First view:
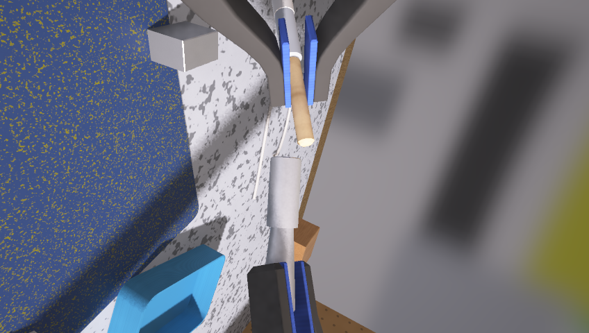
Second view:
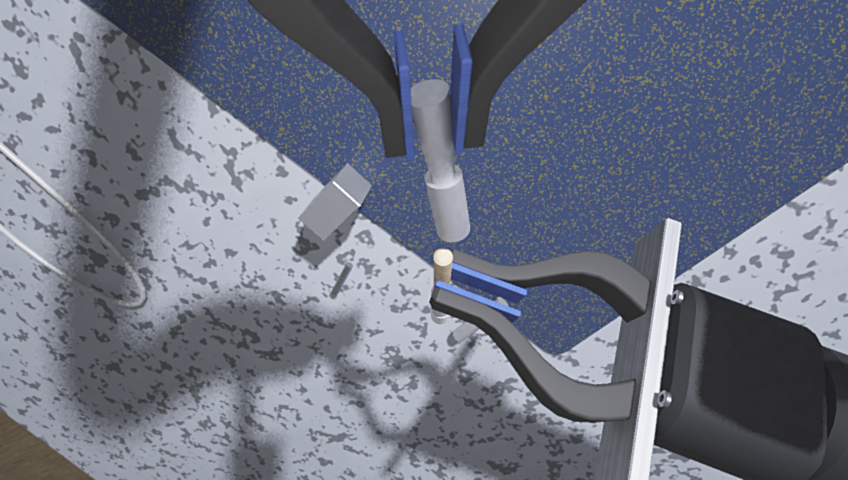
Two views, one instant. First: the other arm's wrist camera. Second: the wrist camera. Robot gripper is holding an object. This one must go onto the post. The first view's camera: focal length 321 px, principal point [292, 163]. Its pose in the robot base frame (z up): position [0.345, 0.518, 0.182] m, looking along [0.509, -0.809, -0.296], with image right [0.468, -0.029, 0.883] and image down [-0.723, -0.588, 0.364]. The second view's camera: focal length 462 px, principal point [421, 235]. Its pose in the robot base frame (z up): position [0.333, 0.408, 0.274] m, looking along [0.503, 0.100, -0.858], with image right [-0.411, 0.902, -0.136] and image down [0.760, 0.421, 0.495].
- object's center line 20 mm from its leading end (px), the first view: [282, 217]
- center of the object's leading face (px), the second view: [453, 229]
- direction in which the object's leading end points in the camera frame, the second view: [0.18, 0.65, 0.74]
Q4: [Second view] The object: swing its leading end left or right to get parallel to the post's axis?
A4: left
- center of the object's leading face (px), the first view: [286, 158]
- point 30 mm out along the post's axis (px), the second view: [445, 210]
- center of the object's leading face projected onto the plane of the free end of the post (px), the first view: [284, 146]
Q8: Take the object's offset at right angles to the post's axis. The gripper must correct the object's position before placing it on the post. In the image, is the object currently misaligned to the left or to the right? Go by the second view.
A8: To the right
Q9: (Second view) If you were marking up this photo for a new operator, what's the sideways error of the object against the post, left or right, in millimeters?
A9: Right, 2.6 mm
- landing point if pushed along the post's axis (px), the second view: [452, 236]
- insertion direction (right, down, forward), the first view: [-0.14, -0.94, 0.32]
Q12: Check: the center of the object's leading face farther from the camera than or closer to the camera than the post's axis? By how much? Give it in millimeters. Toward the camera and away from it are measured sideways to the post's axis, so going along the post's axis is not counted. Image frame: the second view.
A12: 7.2 mm farther
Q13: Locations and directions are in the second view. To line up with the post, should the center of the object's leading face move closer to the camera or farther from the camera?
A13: closer
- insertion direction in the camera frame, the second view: [0.02, 0.43, 0.90]
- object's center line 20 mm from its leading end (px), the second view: [444, 183]
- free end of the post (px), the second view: [443, 255]
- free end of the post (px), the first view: [306, 144]
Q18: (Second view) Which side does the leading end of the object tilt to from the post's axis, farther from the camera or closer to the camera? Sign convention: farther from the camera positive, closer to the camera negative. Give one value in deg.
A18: -14
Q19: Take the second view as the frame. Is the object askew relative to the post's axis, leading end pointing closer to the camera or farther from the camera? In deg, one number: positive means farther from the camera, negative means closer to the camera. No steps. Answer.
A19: -14
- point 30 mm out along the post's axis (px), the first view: [320, 230]
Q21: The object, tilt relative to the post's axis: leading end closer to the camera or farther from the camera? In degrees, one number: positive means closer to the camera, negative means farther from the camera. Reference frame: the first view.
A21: 13
